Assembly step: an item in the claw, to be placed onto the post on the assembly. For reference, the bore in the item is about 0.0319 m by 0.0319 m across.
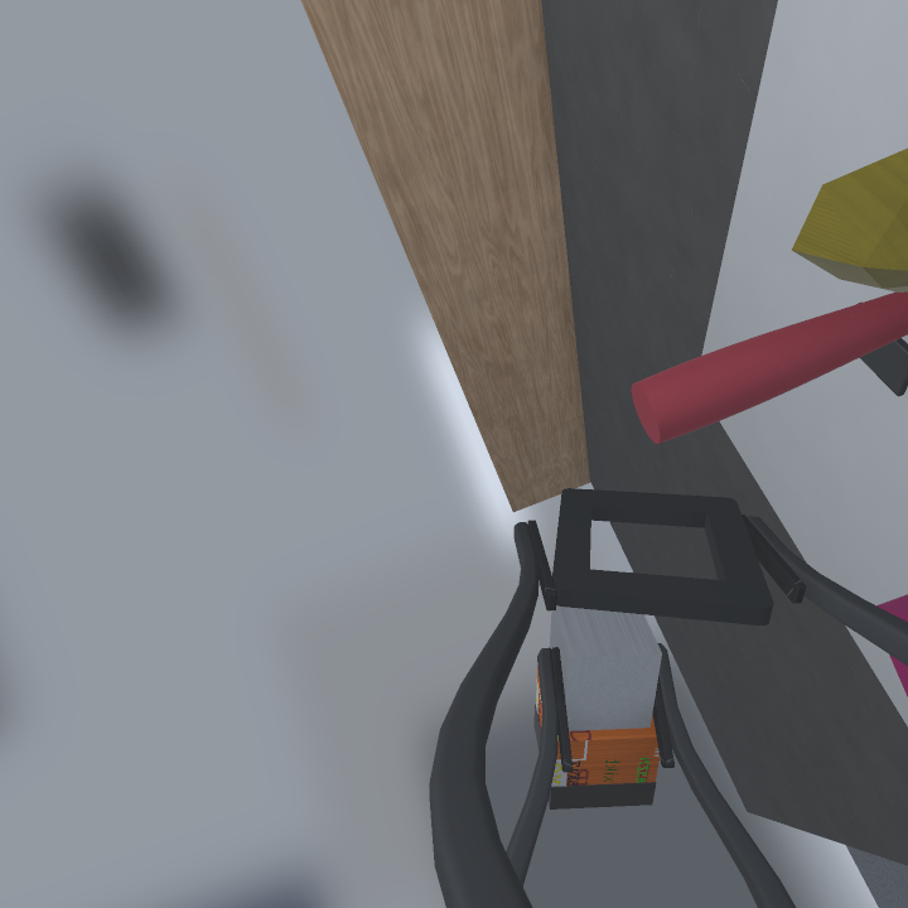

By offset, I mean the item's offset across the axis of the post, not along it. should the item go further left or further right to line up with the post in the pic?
further left

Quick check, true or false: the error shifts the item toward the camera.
True

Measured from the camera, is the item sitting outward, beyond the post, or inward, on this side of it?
Inward

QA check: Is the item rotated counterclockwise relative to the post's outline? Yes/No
No

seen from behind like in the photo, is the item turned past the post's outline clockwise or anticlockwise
clockwise

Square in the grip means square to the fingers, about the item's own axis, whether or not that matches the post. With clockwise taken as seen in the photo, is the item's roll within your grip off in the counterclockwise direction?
No

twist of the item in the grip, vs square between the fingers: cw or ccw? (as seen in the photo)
cw
